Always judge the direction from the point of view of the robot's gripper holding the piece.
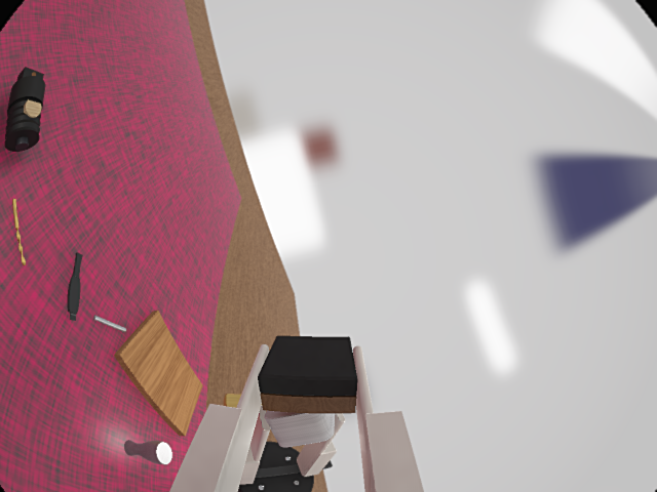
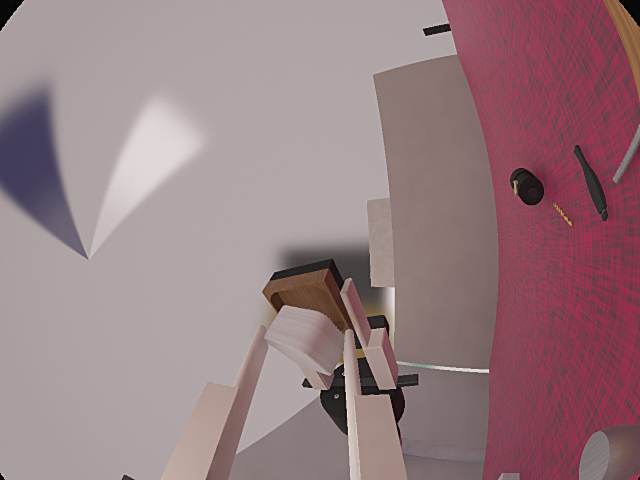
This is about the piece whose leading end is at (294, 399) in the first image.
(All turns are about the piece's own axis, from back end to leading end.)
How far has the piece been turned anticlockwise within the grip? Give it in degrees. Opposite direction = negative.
+33
